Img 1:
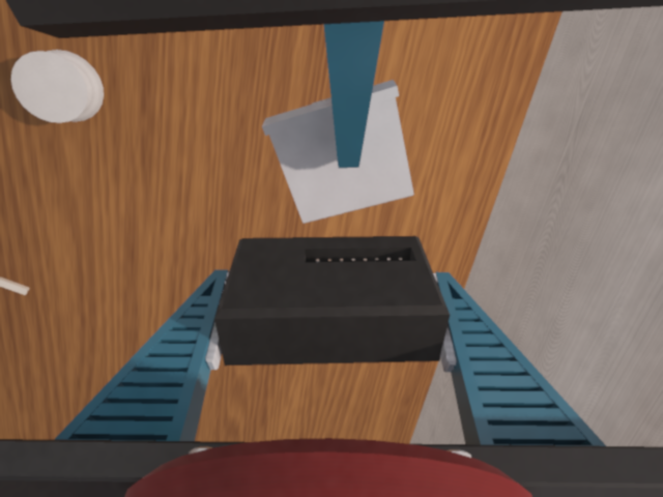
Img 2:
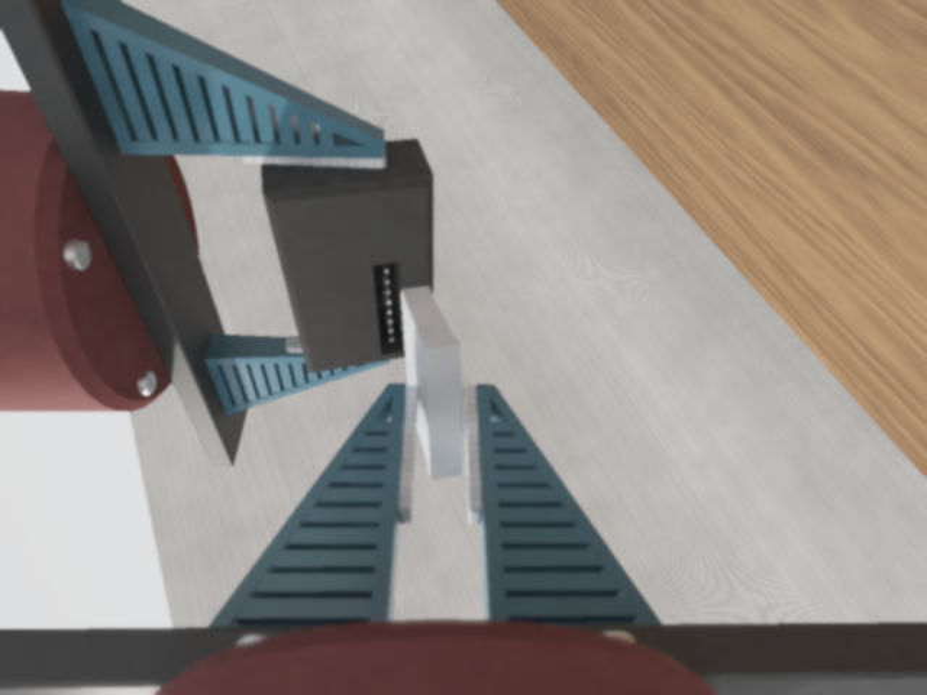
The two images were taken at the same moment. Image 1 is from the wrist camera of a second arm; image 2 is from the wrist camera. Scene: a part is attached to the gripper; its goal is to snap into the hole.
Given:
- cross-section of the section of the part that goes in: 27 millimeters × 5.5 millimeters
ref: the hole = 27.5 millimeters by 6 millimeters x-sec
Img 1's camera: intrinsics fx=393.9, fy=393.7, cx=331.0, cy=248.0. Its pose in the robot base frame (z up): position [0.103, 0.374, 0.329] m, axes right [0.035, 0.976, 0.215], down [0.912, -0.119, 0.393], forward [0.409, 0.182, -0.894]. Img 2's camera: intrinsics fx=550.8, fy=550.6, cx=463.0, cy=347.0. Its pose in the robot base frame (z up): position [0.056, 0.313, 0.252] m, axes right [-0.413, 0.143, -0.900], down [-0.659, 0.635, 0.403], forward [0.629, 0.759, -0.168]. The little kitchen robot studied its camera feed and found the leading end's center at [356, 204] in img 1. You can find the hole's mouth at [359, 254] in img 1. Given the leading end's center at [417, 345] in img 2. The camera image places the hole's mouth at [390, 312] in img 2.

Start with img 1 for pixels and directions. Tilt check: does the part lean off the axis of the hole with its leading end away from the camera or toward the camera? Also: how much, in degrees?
Away, 2 deg

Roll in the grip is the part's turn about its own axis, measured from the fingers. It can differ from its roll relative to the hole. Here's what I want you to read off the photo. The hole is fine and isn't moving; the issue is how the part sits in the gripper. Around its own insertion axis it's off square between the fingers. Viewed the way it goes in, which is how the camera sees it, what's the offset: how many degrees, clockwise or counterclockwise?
2 degrees counterclockwise

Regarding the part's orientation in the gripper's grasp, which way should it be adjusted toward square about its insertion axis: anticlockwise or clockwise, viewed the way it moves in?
Clockwise

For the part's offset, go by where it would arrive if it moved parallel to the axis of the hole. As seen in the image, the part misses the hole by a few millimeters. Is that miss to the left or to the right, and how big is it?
To the left, 1.2 mm

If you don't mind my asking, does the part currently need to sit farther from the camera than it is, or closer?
closer

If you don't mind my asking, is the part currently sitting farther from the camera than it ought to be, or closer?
farther
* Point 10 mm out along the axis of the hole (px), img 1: [361, 220]
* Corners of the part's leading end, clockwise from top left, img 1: [304, 212], [410, 185], [414, 195], [303, 224]
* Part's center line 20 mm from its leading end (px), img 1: [334, 125]
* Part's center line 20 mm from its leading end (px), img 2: [438, 400]
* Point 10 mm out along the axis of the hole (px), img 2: [398, 343]
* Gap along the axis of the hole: 12.2 mm
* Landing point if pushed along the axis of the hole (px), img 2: [406, 307]
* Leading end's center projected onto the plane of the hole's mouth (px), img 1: [355, 246]

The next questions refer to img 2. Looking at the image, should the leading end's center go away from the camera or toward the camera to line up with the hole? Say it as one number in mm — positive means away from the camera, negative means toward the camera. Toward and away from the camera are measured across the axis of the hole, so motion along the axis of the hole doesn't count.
0.3
